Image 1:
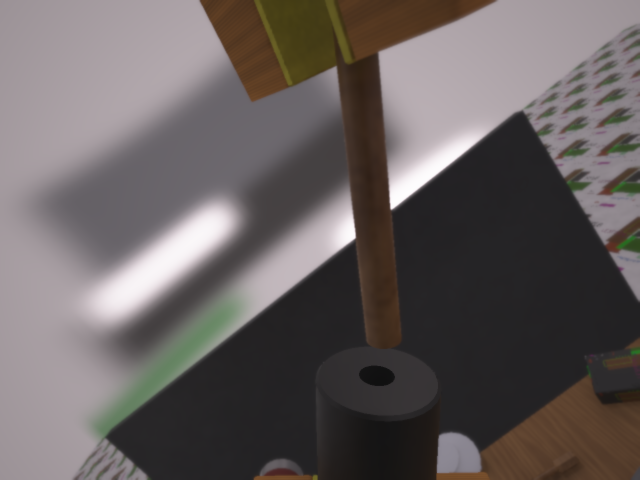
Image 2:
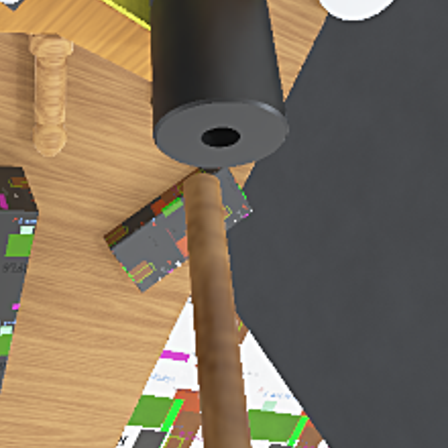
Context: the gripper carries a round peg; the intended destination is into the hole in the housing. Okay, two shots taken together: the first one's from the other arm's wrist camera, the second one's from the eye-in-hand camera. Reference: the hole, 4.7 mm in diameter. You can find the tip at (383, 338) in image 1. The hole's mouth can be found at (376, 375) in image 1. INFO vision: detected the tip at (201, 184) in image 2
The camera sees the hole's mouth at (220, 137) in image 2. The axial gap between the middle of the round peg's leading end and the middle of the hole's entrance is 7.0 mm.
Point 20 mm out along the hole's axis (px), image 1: (379, 226)
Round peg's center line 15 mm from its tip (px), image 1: (372, 216)
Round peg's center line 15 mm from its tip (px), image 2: (214, 318)
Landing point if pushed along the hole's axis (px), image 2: (197, 129)
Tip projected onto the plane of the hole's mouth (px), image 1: (382, 391)

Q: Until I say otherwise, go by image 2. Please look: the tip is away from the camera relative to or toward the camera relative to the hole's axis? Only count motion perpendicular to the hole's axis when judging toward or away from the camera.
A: Toward

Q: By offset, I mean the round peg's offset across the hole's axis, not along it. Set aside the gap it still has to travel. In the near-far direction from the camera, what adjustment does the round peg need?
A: Move it farther from the camera.

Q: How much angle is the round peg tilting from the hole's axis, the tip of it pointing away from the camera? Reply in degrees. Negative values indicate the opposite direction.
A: +7.7

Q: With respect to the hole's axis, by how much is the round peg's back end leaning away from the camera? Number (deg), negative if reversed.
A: -7.7

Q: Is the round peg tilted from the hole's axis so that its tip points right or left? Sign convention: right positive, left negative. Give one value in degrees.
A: -1.5

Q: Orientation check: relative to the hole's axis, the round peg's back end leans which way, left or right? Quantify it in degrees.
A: Right, 1.5°

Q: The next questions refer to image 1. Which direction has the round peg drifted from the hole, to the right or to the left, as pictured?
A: It has drifted to the right.

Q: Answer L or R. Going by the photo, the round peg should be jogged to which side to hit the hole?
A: L
